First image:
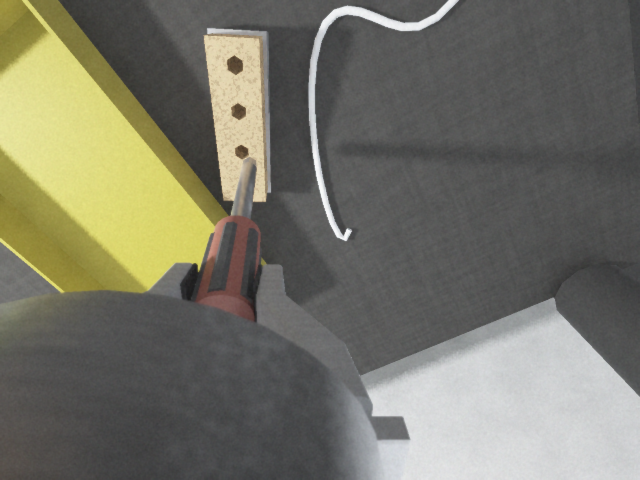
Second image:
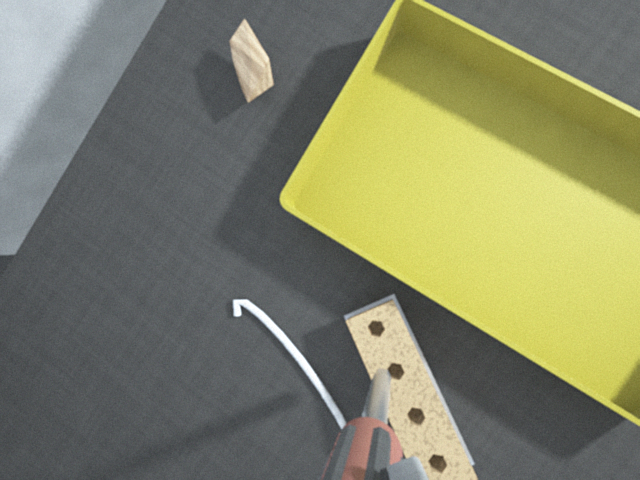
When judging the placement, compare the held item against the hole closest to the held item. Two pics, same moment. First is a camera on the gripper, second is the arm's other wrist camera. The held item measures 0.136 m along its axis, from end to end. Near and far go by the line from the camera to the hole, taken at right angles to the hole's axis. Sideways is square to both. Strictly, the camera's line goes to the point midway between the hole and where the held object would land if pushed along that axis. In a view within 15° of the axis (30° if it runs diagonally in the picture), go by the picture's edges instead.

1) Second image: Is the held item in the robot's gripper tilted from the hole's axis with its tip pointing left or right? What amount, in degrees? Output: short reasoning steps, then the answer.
Tip at [382, 376]
50 mm back along its center line: [376, 410]
If it were straight, that would be at [382, 407]
The difference has a component of 7.0 px left
At about 2.54 px/mm, that's 7.0 / 2.54 = 2.8 mm
Its back end leans asin(2.8 / 50) = 3° that way, so its tip points right
=> 3° right
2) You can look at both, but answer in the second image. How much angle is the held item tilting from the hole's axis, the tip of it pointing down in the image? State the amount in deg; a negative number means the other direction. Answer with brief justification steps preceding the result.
Tip at [382, 376]
50 mm back along its center line: [376, 410]
If it were straight, that would be at [382, 407]
The difference has a component of 3.6 px down in the image
At about 2.63 px/mm, that's 3.6 / 2.63 = 1.4 mm
Its back end leans asin(1.4 / 50) = 2° that way, so its tip points up in the image
=> -2
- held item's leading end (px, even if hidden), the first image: [250, 163]
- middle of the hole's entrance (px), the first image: [241, 152]
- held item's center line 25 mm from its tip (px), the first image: [247, 179]
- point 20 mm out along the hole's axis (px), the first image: [237, 163]
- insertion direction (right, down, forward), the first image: [-0.03, -0.58, 0.82]
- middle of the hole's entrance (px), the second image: [395, 371]
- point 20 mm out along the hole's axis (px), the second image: [397, 380]
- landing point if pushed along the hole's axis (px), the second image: [382, 371]
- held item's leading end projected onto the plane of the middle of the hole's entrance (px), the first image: [252, 156]
